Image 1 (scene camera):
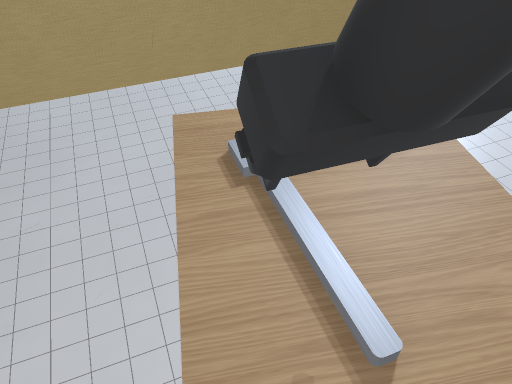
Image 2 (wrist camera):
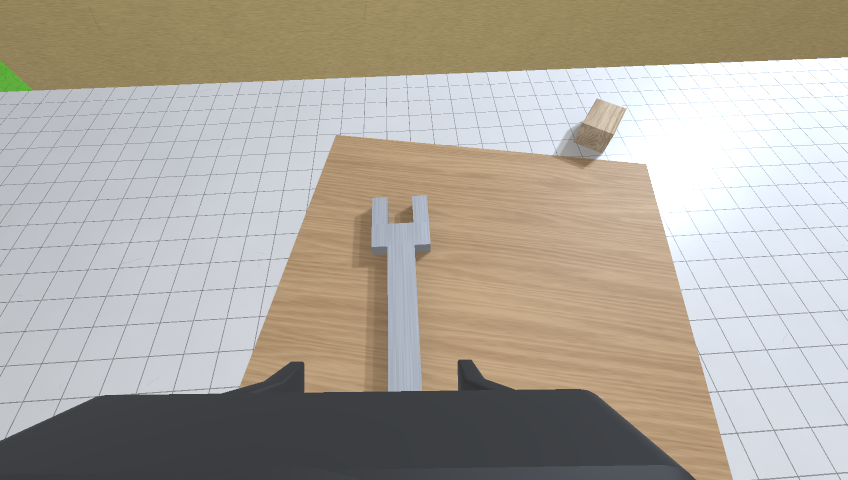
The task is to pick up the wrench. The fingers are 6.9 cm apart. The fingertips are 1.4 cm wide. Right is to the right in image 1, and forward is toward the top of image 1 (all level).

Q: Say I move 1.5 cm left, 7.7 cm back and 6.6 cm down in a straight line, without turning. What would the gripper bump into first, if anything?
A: Nothing
